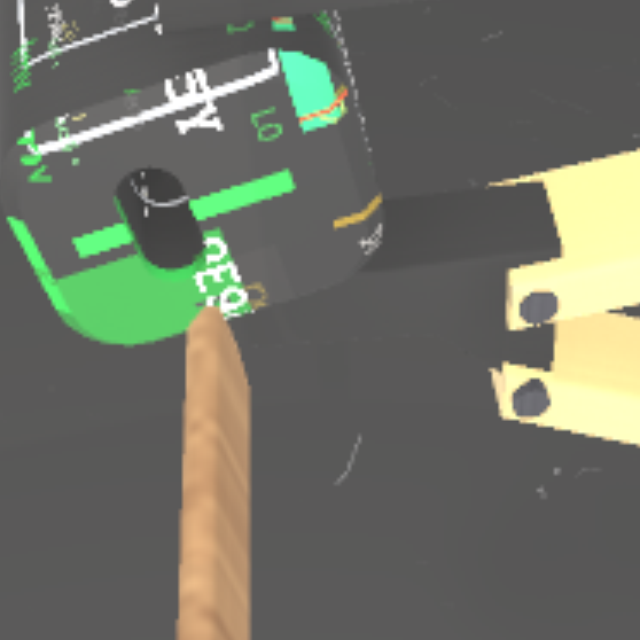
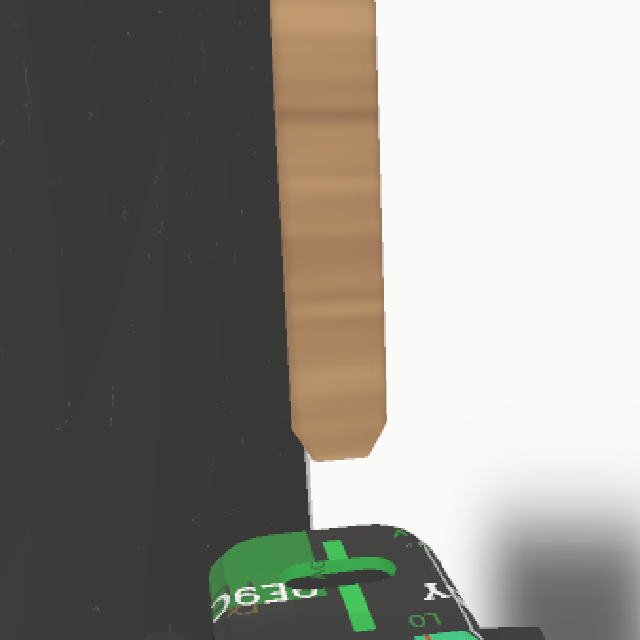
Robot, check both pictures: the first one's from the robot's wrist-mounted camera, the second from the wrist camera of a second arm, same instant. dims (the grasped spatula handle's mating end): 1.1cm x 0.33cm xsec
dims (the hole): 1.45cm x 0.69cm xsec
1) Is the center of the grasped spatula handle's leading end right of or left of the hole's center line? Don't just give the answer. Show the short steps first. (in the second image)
Leading end at (340, 457), hole at (338, 572)
Gap along the axis ≈ 17.1 mm
Pushed straight in, it lands at (344, 589)
Its miss has a component of 5.3 px right
Scale that way ≈ 8.17 px/mm
Offset = 5.3 / 8.17 = 0.6 mm
Final answer: right
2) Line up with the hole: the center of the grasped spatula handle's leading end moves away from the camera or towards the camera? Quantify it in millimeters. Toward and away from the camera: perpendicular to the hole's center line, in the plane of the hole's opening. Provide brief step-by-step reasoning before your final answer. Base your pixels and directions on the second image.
The second image: leading end at (340, 457), hole at (338, 572)
The first image: leading end at (219, 330), hole at (162, 226)
Let g be the gap along the axis, d the offset away from the second image's camera, and s the offset to the right in the second image
s ≈ 0.7 mm
In the second image it looks 13.0 mm out along the axis: 0.88 g + 0.48 d = 13.0
In the first image it looks 4.2 mm across the axis (right is positive): -1.0 d - 0.08 s = 4.2
Solving: g = 17.1 mm, d = -4.3 mm
Final answer: away, 4.3 mm
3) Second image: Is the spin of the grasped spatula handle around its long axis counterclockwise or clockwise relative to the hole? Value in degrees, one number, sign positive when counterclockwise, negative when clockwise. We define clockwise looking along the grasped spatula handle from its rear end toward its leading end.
1
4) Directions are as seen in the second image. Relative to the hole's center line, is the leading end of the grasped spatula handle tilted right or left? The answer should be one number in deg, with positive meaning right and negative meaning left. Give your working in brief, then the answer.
Leading end at (340, 457)
30 mm back along its center line: (330, 187)
If it were straight, that would be at (334, 188)
The difference has a component of 4.1 px left
At about 9.53 px/mm, that's 4.1 / 9.53 = 0.4 mm
Its rear end leans asin(0.4 / 30) = 1° that way, so its leading end points right
Final answer: 1
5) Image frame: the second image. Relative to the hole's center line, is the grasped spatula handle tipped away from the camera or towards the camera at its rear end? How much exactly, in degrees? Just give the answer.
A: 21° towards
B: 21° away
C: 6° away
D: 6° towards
C
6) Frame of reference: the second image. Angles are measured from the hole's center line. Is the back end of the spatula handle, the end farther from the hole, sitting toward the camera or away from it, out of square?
Away from it
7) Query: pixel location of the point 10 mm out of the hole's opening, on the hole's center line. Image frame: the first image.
(170, 293)
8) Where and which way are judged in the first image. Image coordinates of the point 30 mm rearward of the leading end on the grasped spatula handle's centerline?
(215, 581)
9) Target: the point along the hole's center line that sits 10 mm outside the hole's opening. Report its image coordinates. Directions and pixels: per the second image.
(336, 499)
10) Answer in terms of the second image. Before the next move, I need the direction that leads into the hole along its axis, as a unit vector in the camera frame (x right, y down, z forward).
[0.01, 0.94, 0.33]
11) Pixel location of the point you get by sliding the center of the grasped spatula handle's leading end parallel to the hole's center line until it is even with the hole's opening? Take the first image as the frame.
(203, 214)
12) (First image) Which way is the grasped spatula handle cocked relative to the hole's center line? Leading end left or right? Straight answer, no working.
right
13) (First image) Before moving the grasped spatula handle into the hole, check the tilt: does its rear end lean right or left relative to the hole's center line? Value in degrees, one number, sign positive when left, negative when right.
6
